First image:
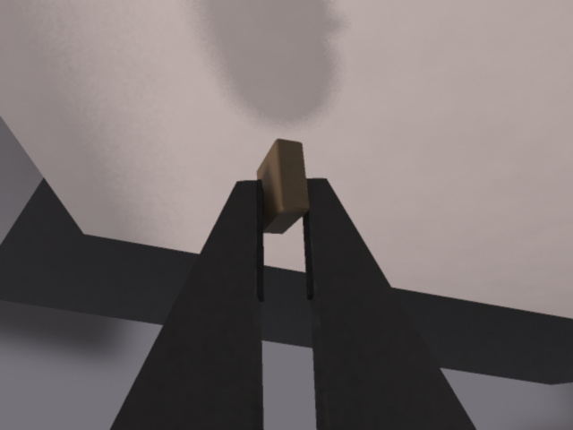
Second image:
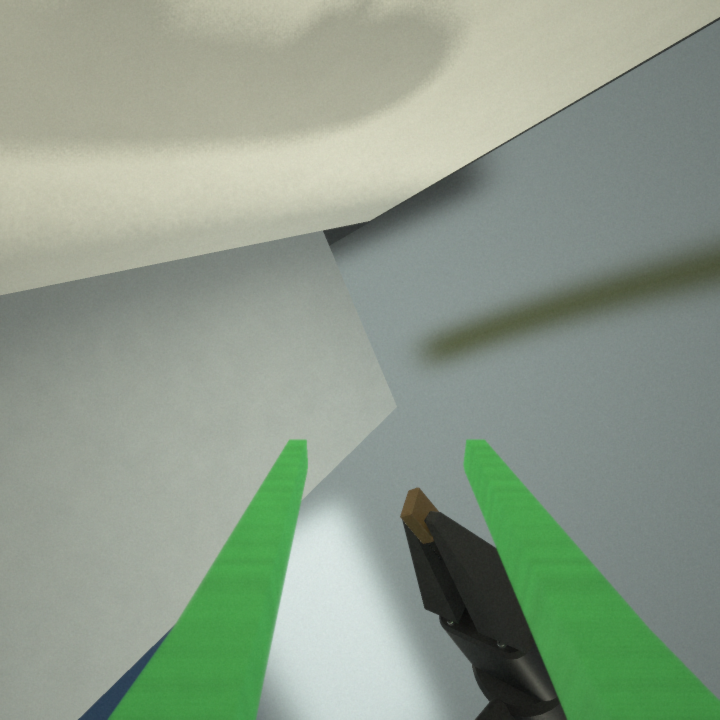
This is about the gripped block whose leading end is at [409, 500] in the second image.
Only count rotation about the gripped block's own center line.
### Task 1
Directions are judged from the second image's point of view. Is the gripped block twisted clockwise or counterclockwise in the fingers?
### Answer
Counterclockwise
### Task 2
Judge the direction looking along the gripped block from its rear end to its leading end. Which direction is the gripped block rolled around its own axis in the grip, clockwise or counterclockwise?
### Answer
Clockwise
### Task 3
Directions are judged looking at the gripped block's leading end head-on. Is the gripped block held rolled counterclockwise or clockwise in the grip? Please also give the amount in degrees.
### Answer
Counterclockwise, 21.5°
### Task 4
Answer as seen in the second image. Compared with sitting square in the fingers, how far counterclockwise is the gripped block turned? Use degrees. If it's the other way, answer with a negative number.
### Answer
21.5
